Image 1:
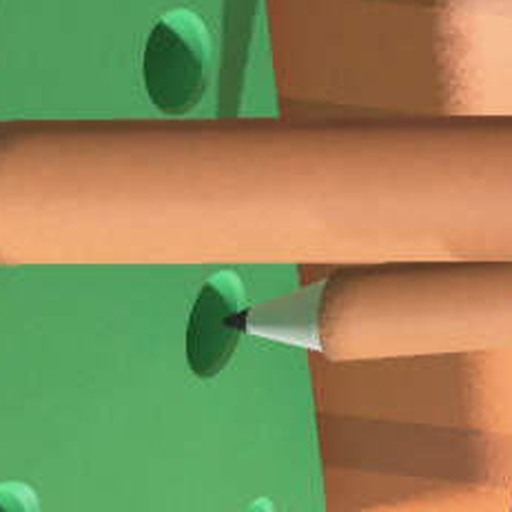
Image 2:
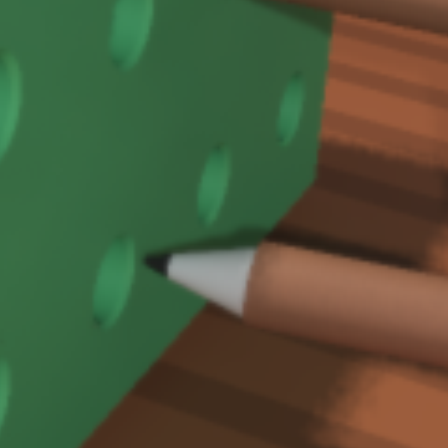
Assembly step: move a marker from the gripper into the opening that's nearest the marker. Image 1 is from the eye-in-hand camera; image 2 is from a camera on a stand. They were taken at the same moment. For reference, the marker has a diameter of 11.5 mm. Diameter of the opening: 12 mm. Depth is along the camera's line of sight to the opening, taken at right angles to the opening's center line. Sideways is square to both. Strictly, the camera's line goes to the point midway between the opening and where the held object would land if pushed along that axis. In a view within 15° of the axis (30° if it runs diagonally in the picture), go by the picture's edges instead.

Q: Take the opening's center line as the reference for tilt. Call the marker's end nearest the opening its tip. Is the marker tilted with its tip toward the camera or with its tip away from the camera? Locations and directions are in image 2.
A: It's tilted 4° with its tip toward the camera.

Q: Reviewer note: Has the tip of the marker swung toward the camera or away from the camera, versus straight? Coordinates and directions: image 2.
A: The tip has swung 4° toward the camera.

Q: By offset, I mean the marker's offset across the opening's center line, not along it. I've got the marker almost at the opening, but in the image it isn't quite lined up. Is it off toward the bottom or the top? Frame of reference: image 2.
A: top

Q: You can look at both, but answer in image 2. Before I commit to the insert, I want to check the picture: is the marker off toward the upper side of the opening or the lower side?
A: It's off toward the upper side in the picture.

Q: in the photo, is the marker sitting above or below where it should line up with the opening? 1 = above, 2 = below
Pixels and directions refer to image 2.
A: 1

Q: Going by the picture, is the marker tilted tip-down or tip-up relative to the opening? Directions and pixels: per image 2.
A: tip-down

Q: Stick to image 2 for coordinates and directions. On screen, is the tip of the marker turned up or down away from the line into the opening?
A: down
